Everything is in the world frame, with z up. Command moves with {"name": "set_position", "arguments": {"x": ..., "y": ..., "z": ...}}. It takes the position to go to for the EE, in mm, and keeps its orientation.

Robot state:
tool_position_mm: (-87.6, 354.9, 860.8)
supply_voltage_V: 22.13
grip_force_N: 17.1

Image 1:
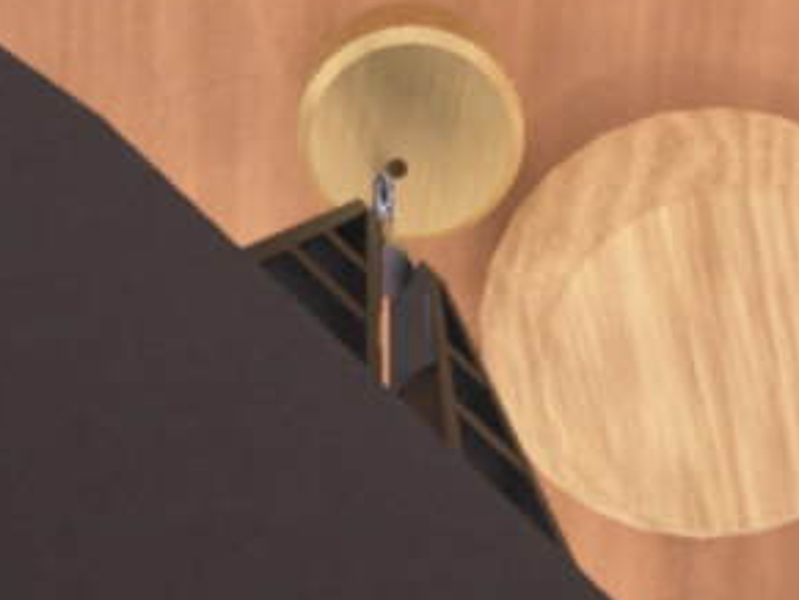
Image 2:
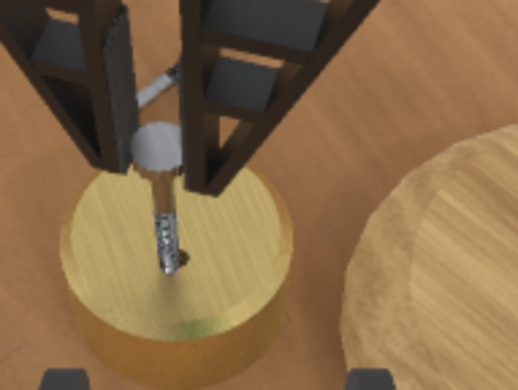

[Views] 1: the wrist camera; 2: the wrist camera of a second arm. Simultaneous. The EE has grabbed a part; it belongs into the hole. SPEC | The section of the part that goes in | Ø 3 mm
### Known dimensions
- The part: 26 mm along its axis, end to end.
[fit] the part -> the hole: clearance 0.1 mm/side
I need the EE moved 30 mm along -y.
{"name": "set_position", "arguments": {"x": -87.6, "y": 324.9, "z": 860.8}}
